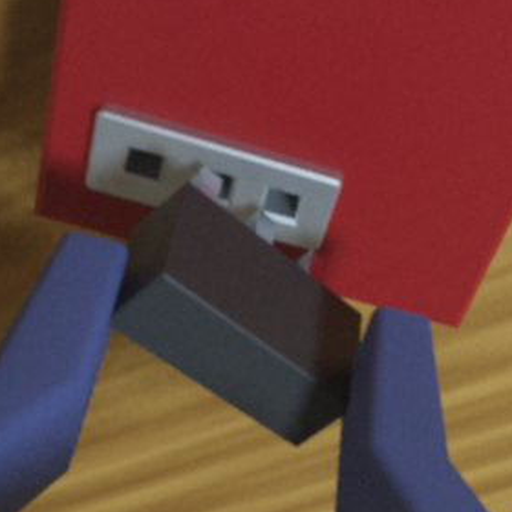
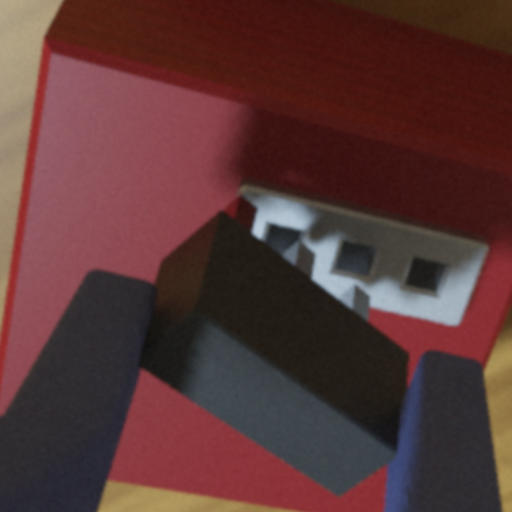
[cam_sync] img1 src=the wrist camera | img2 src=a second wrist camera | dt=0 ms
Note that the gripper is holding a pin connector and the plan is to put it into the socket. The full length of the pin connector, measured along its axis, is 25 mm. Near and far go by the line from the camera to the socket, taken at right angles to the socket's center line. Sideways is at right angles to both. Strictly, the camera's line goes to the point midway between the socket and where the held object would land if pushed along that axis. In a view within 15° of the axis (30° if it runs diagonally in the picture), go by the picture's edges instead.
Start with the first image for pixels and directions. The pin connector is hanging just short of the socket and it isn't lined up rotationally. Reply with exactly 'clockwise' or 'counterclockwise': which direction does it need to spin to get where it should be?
counterclockwise
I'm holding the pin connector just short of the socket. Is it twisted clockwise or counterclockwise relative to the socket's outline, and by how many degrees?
Clockwise, 29 degrees.
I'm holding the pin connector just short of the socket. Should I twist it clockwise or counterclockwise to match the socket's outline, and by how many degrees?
Counterclockwise, 29 degrees.
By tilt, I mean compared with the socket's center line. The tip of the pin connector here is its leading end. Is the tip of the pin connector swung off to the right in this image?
No.
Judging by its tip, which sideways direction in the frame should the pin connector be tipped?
Right
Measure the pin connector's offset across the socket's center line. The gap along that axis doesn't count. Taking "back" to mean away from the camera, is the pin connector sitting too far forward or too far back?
too far back
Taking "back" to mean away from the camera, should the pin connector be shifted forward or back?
forward
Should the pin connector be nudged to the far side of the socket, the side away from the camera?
No
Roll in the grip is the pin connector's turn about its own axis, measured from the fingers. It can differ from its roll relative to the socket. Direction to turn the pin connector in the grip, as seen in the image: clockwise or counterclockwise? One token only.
counterclockwise
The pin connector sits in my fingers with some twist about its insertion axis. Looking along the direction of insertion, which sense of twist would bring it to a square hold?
Counterclockwise
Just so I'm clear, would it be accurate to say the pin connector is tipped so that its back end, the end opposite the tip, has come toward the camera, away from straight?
Yes
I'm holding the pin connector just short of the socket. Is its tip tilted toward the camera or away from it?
Away from the camera.
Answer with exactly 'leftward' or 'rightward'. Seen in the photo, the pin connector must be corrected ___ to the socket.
leftward
